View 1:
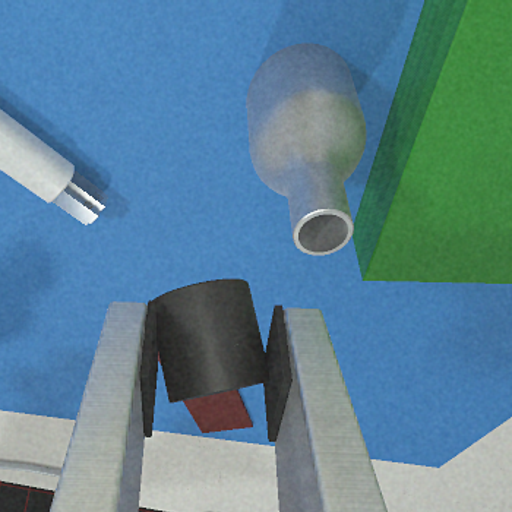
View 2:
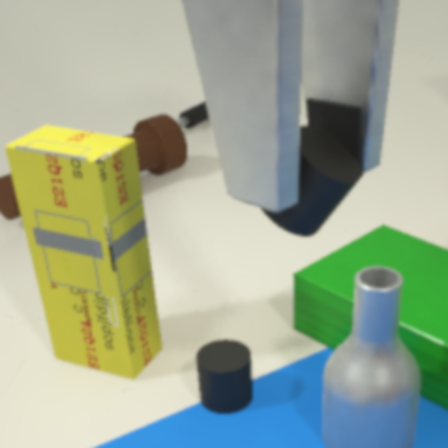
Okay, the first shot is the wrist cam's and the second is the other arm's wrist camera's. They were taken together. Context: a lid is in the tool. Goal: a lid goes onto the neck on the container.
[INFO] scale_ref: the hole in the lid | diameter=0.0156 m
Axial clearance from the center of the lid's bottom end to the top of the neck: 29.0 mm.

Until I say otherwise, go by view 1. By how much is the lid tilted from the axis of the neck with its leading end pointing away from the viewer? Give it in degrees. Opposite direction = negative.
-33
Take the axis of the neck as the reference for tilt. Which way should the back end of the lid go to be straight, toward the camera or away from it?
Toward the camera, by 33°.
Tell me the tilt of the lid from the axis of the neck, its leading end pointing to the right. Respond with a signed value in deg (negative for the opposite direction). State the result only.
-8
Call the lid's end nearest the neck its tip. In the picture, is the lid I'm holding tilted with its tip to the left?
Yes
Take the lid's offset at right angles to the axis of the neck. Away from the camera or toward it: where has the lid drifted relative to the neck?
Toward it
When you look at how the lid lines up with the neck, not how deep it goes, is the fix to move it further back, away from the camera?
Yes
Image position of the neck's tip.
[323, 234]
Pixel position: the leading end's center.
[198, 294]
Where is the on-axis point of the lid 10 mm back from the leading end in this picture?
[209, 345]
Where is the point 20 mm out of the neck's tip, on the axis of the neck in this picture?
[334, 296]
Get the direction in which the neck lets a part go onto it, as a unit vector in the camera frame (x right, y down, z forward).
[0.03, -0.81, 0.59]
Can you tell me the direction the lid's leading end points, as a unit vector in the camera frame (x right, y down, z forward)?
[-0.21, -0.97, 0.09]
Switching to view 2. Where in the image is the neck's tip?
[379, 277]
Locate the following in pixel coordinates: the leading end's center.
[287, 209]
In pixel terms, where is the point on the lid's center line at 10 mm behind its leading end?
[308, 180]
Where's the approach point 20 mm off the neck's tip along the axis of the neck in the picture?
[383, 215]
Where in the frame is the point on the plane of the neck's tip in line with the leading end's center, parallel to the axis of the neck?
[288, 305]
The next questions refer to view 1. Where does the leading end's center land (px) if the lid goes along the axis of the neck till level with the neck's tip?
[200, 198]
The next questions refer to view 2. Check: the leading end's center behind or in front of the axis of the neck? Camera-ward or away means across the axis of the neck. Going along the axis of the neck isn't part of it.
In front
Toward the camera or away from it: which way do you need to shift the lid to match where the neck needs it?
Away
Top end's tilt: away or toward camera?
toward
